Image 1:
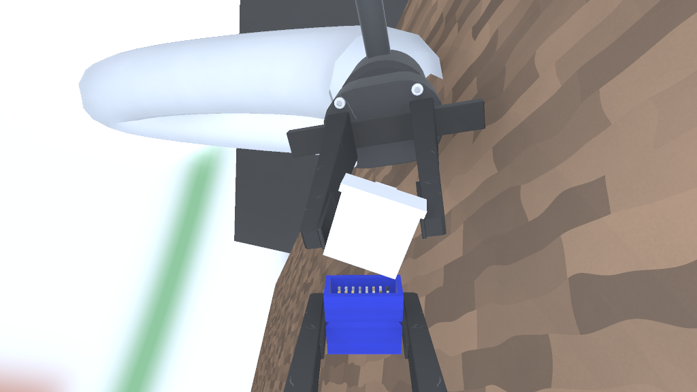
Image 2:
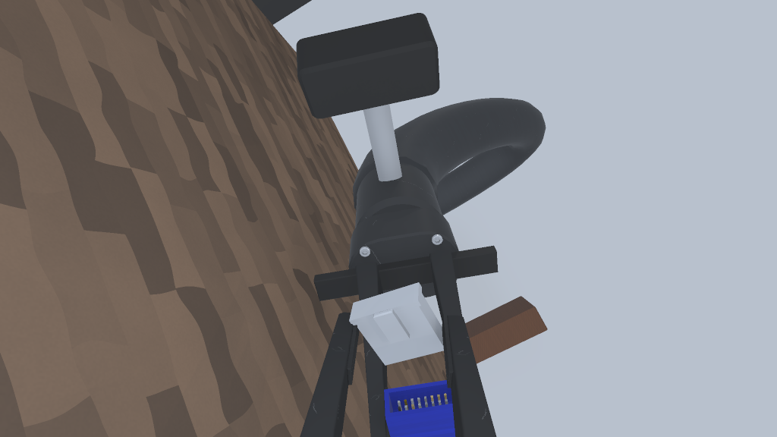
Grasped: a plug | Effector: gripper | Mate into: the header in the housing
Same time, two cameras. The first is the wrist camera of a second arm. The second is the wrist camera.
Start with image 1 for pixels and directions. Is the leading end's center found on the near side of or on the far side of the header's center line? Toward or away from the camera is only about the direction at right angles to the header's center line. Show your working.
Image 1: leading end at (360, 260), header at (363, 285)
Image 2: leading end at (415, 349), header at (421, 397)
Let g be the gap along the axis, d the offset away from image 1's camera, and s the offset to the right in image 1
s ≈ -0.6 mm
In image 1 it looks 6.2 mm out along the axis: 0.78 g + 0.63 d = 6.2
In image 2 it looks 13.0 mm out along the axis: 0.61 g - 0.79 d + 0.03 s = 13.0
Solving: g = 13.1 mm, d = -6.4 mm
Final answer: Near side
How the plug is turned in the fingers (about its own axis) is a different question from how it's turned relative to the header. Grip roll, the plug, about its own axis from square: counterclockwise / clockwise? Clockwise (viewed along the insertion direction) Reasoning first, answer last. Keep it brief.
Across its leading end, its midline runs from (325, 248) to (395, 272)
Square in the fingers, that would run from (325, 250) to (395, 271)
So it's rolled about 3° clockwise
Final answer: Clockwise
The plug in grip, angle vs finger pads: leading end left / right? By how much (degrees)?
26° left
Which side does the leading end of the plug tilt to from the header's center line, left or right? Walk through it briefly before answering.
Leading end at (360, 260)
20 mm back along its center line: (384, 193)
If it were straight, that would be at (359, 190)
The difference has a component of 25.1 px right
At about 4.26 px/mm, that's 25.1 / 4.26 = 5.9 mm
Its back end leans asin(5.9 / 20) = 17° that way, so its leading end points left
Final answer: Left
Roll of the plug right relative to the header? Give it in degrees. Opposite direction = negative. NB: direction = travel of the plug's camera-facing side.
-9
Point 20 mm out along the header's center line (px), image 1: (362, 224)
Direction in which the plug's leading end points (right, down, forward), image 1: [-0.27, 0.86, 0.43]
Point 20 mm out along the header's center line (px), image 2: (412, 349)
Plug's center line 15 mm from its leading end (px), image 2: (392, 315)
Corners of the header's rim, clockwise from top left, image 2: (388, 392), (452, 383), (456, 402), (389, 412)
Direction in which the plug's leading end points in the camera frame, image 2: [0.45, 0.77, 0.45]
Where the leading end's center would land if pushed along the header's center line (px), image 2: (421, 379)
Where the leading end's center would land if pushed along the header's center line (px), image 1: (361, 300)
